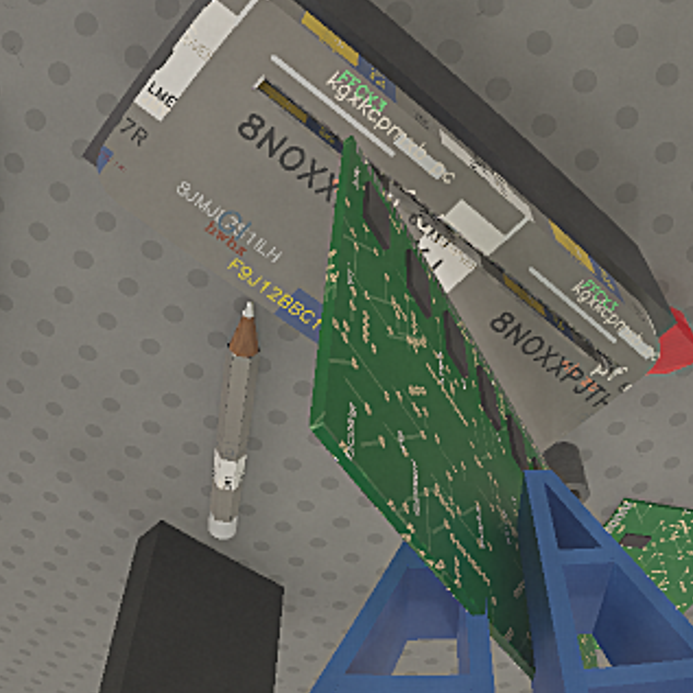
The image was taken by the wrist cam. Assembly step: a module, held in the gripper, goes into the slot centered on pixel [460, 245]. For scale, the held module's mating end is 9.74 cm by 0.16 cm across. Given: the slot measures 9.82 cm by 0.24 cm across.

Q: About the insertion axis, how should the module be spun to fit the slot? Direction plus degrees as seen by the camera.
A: CCW 20°
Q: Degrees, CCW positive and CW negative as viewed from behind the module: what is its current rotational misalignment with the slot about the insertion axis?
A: -20°
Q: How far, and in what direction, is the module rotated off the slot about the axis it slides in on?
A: 20 degrees clockwise
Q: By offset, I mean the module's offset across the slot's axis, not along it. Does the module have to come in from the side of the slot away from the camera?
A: Yes
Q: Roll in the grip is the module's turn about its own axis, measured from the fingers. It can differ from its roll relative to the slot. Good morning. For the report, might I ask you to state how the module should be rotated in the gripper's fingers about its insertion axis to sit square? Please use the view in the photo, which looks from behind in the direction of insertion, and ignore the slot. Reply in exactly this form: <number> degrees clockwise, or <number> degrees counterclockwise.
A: 27 degrees clockwise
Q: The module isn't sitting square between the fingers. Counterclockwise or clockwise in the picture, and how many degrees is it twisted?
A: Counterclockwise, 27°
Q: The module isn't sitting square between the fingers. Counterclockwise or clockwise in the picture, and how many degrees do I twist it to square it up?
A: Clockwise, 27°
